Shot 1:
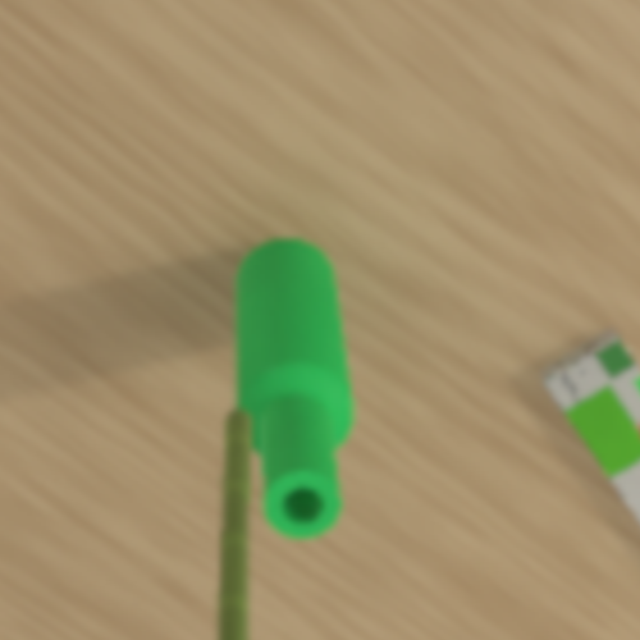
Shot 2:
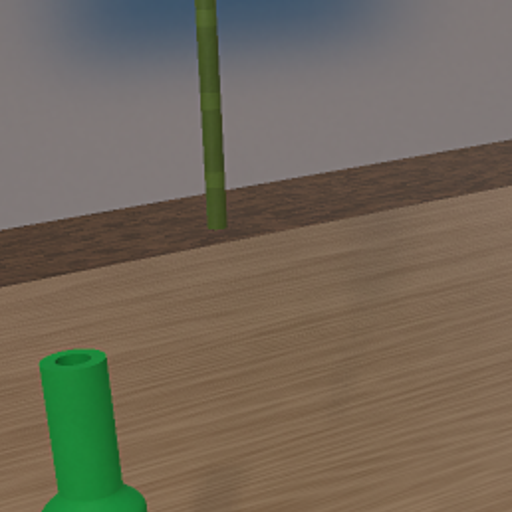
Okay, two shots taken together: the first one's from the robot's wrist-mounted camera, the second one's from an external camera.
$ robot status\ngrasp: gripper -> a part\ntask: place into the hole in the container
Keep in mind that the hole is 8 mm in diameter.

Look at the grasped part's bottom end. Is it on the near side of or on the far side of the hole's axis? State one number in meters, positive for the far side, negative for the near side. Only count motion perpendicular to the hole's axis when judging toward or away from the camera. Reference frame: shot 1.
-0.033
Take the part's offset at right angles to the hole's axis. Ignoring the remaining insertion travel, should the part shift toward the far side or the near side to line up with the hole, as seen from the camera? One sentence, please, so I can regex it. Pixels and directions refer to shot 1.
It should shift toward the far side.
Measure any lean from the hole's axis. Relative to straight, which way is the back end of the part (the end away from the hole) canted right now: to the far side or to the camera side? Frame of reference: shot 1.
Camera side
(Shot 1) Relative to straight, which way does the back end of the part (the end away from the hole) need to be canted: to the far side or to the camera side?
Far side
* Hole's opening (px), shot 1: [302, 506]
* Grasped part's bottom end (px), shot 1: [237, 420]
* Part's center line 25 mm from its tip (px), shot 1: [236, 493]
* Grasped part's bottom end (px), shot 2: [217, 227]
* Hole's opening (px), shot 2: [72, 359]
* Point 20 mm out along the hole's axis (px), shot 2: [60, 271]
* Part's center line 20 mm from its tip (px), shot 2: [212, 131]
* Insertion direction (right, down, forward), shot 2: [0.08, 0.94, 0.34]
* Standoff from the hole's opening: 0.027 m
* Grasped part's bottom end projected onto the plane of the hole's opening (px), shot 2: [228, 348]
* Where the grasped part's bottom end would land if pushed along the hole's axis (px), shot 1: [237, 348]
